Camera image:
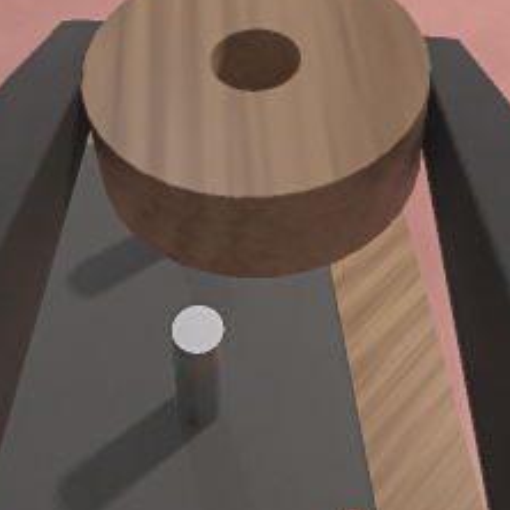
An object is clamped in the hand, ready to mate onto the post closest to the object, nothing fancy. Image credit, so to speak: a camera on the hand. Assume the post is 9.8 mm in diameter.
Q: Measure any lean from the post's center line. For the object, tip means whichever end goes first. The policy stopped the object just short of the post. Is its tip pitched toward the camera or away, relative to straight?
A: Its tip is pitched toward the camera.
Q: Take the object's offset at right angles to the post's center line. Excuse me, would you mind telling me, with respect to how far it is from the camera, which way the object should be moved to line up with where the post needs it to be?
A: Farther from the camera
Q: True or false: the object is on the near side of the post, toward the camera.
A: True
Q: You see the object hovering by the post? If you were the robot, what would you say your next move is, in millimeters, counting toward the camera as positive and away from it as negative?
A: -10.9 mm
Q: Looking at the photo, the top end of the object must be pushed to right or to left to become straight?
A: right
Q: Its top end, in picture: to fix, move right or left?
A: right
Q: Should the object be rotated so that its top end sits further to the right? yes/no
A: yes
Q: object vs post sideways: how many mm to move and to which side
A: 9.3 mm, left
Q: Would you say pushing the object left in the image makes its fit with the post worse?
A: No
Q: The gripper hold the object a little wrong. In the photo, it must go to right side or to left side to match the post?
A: Left side
